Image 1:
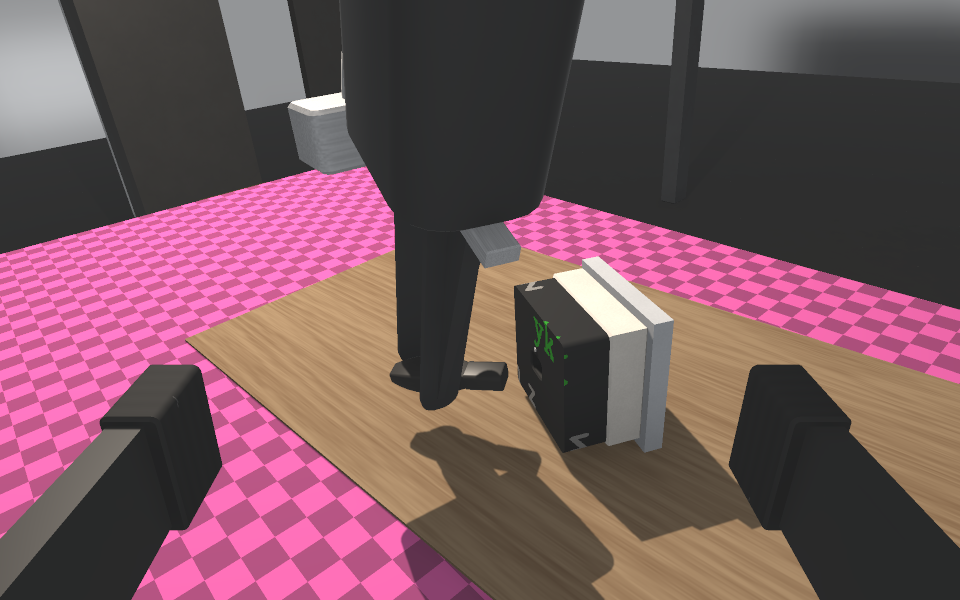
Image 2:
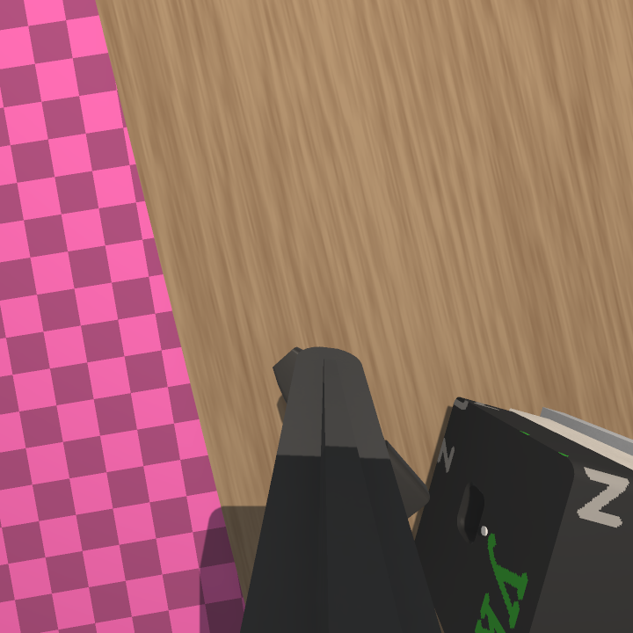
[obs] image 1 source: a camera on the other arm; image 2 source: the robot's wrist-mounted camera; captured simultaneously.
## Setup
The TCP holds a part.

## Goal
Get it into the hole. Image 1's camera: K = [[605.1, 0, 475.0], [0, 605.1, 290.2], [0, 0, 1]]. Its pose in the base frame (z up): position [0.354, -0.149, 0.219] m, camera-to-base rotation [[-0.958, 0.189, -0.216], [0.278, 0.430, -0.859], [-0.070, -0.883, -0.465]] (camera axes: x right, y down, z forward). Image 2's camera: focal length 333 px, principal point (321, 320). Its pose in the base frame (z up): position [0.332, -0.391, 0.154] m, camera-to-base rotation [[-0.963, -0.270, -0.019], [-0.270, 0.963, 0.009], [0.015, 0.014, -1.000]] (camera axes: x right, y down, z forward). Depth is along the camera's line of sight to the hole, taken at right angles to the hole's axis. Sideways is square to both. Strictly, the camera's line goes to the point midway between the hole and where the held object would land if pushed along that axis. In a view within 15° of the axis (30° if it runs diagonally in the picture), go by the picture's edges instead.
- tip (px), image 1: (504, 376)
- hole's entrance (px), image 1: (536, 364)
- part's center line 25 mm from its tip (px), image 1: (449, 374)
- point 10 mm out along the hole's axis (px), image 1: (514, 369)
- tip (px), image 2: (412, 505)
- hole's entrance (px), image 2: (469, 511)
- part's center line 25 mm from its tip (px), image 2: (349, 432)
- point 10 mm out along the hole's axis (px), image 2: (433, 502)
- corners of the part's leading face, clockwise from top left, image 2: (394, 509), (426, 485), (431, 500), (397, 526)
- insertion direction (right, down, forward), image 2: [0.96, 0.27, 0.02]
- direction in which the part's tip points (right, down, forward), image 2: [0.66, 0.75, -0.08]
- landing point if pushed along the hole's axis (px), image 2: (466, 520)
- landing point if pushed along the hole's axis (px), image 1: (538, 368)
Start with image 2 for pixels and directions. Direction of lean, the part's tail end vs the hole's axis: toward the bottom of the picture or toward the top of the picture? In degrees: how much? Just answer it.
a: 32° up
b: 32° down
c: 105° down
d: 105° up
a
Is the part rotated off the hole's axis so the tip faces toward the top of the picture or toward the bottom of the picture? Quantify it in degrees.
32° down
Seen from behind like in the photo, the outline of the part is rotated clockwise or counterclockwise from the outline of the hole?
clockwise
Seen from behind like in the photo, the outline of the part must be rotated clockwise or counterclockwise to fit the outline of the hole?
counterclockwise
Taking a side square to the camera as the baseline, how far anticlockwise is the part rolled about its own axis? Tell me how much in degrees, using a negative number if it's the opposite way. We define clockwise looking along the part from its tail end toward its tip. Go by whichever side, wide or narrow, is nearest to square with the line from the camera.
-15
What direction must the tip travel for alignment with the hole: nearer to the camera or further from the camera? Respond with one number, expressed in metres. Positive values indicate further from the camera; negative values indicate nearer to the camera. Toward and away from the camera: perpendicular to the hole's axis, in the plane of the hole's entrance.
-0.001
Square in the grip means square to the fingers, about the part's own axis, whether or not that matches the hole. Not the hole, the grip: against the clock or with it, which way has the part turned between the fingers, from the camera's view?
against
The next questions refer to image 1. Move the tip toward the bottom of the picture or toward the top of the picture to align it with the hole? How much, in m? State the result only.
0.002 m up
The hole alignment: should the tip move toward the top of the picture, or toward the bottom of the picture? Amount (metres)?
0.002 m up
